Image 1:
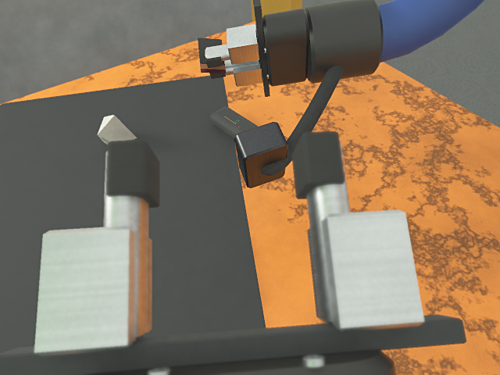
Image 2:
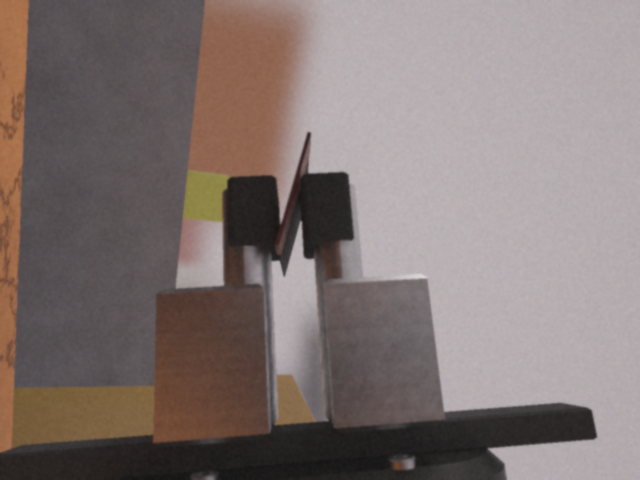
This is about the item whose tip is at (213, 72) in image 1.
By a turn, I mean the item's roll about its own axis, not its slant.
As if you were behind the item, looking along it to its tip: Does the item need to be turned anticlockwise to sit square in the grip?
no

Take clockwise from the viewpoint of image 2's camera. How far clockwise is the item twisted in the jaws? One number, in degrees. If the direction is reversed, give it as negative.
+18

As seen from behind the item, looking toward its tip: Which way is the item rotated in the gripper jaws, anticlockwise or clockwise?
anticlockwise

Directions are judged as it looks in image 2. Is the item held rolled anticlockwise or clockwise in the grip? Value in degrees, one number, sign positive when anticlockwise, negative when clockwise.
-18

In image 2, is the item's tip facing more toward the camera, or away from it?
toward
